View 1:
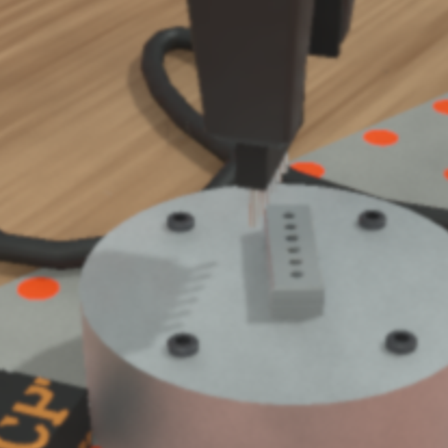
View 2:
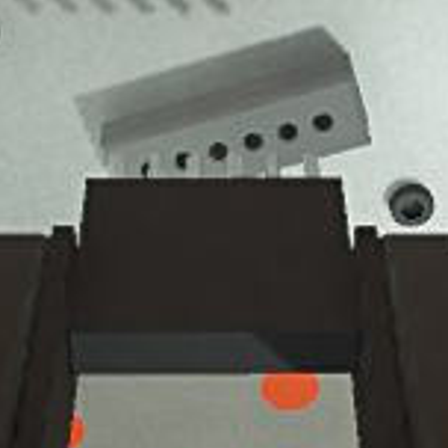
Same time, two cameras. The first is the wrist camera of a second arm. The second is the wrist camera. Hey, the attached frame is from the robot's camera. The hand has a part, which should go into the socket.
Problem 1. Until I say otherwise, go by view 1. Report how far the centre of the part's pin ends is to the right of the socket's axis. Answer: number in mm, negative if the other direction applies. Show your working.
Leading end at [268, 197], socket at [292, 243]
Gap along the axis ≈ 8.3 mm
Pushed straight in, it lands at [266, 246]
Its miss has a component of 25.4 px left
Scale that way ≈ 6.56 px/mm
Offset = 25.4 / 6.56 = 3.9 mm
Final answer: -3.9
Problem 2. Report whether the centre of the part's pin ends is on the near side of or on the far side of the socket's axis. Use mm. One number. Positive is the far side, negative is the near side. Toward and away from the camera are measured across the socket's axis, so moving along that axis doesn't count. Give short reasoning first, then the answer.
View 1: leading end at [268, 197], socket at [292, 243]
View 2: leading end at [214, 159], socket at [235, 147]
Let g be the gap along the axis, d the offset away from view 1's camera, and s the offset to the right in view 1
s ≈ -3.9 mm
In view 1 it looks 6.6 mm out along the axis: 0.87 g + 0.5 d + 0.01 s = 6.6
In view 2 it looks -1.9 mm across the axis (right is positive): 0.98 d + 0.21 s = -1.9
Solving: g = 8.3 mm, d = -1.1 mm
Final answer: -1.1
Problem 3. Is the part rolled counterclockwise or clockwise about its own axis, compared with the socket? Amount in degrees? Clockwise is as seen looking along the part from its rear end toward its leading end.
clockwise, 18 degrees
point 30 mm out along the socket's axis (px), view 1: [301, 51]
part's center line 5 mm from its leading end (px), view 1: [269, 165]
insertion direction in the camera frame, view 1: [-0.01, 0.75, 0.66]
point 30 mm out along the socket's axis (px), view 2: [236, 336]
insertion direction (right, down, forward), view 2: [0.00, -0.61, 0.79]
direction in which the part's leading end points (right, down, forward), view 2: [-0.01, -0.61, 0.79]
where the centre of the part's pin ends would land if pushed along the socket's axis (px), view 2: [215, 115]
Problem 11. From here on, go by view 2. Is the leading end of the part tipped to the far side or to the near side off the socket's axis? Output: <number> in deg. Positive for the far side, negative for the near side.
0
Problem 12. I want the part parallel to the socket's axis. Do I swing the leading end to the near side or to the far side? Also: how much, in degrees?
0 degrees
